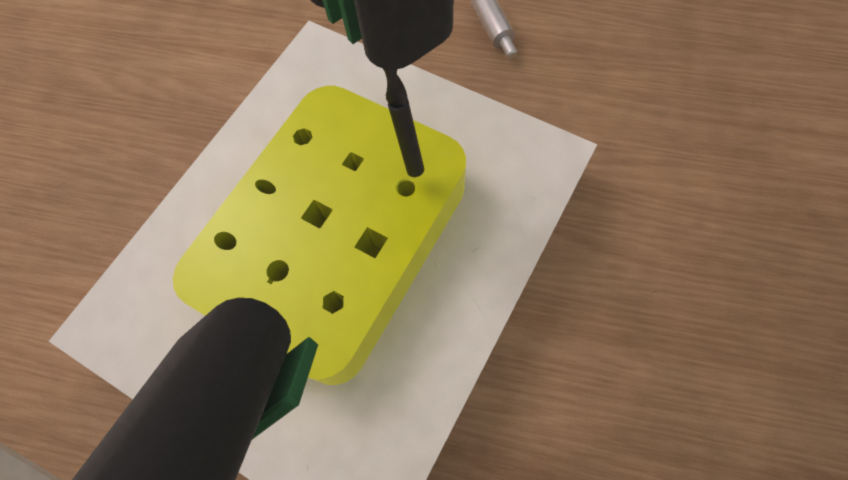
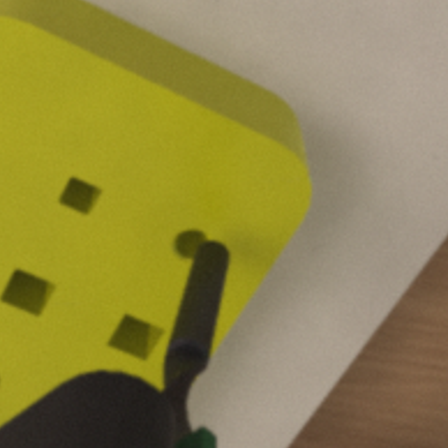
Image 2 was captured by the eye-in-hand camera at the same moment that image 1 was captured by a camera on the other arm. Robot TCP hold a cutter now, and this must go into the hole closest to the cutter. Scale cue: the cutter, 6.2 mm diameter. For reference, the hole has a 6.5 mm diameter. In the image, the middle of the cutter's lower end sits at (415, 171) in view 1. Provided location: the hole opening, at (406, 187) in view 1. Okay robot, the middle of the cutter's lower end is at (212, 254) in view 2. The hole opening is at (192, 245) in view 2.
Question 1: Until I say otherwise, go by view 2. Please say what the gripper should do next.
Swing the cutter's back end 6.4° right and 8.5° away from the camera, pivoting on its leading end. Shift the cutter 3.7 mm left and 3.0 mm away from the camera. Then slide it straight in.
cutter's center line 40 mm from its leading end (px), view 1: (392, 82)
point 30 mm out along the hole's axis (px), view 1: (398, 141)
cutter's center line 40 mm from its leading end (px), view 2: (178, 391)
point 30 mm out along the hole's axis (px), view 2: (187, 359)
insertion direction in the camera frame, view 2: [0.01, -0.40, 0.91]
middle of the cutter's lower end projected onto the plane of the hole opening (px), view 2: (212, 232)
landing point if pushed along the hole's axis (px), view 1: (416, 180)
